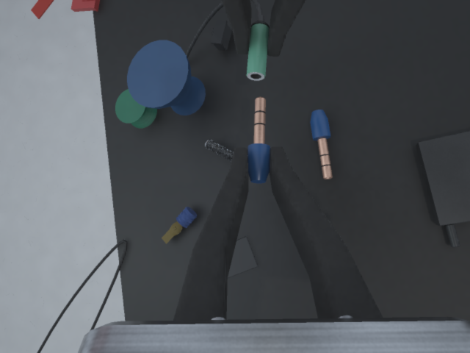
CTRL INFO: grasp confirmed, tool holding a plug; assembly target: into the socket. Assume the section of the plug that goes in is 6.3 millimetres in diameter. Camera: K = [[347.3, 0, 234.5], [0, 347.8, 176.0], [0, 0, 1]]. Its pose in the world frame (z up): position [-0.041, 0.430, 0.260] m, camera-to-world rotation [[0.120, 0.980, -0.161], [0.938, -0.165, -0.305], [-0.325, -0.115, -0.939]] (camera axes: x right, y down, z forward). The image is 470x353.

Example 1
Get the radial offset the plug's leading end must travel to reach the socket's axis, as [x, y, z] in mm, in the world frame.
[-0.8, -3.3, 2.0]
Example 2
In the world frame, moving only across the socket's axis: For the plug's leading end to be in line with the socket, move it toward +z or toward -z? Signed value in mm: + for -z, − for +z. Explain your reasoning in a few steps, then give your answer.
Move to the right ≈ -3.9 mm, along [0.21, 0.93, -0.29]
Move away from the viewer ≈ -0.9 mm, along [0.03, -0.30, -0.95]
z: -3.9 × -0.29 + -0.9 × -0.95 = 2.0 mm
Answer: -2.0
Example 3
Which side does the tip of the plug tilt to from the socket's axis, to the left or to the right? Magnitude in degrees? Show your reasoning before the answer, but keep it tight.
Tip at (260,98)
50 mm back along its center line: (258,181)
If it were straight, that would be at (253,182)
The difference has a component of 4.7 px to the right
At about 1.79 px/mm, that's 4.7 / 1.79 = 2.6 mm
Its tail end leans asin(2.6 / 50) = 3° that way, so its tip points to the left
Answer: left, 3 deg
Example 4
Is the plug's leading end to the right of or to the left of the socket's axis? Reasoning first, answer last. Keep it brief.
Tip at (260,98), socket at (255,76)
Gap along the axis ≈ 13.3 mm
Pushed straight in, it lands at (262,77)
Its miss has a component of 6.5 px to the right
Scale that way ≈ 1.68 px/mm
Offset = 6.5 / 1.68 = 3.9 mm
Answer: right
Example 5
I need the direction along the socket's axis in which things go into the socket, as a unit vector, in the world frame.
[-0.98, 0.19, -0.09]
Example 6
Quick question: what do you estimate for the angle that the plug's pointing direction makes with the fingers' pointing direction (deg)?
42 deg
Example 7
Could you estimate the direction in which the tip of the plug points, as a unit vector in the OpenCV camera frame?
[0.04, -0.97, 0.24]
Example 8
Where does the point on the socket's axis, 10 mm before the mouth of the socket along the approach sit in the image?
(254,92)
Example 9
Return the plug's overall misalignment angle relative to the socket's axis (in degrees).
4 deg
